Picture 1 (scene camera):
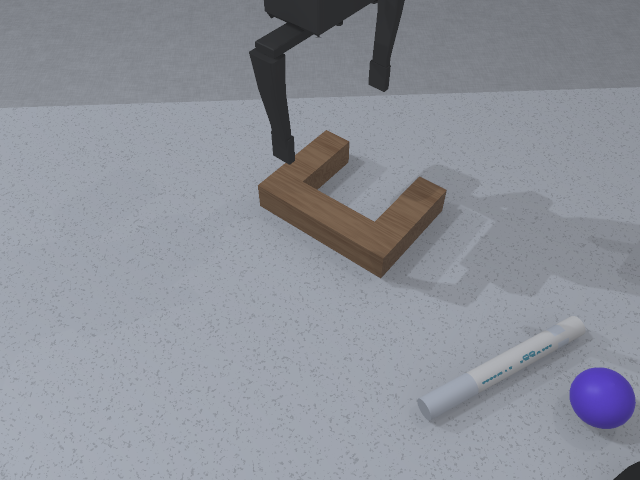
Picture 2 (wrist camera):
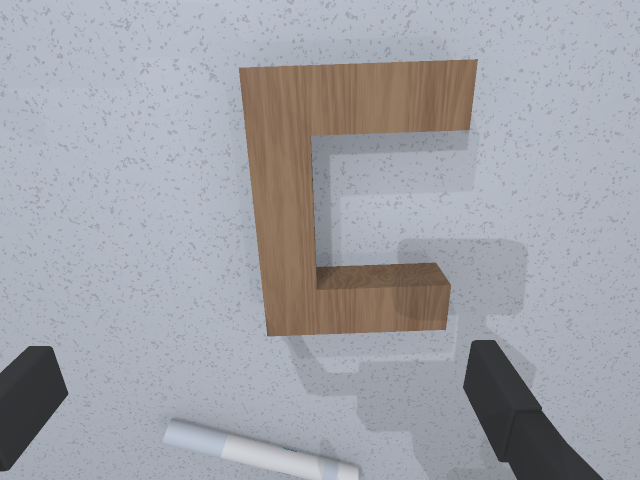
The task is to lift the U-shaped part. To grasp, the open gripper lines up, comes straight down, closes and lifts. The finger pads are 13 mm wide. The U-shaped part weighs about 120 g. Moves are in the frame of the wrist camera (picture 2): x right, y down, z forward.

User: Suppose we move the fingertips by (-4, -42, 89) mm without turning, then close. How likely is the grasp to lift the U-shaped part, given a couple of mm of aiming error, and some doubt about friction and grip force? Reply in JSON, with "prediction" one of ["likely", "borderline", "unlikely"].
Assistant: {"prediction": "borderline"}

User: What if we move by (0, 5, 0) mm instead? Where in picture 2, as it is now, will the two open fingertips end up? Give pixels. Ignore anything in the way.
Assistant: (62, 391) and (466, 385)

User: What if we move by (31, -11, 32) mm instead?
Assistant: (222, 304) and (522, 300)
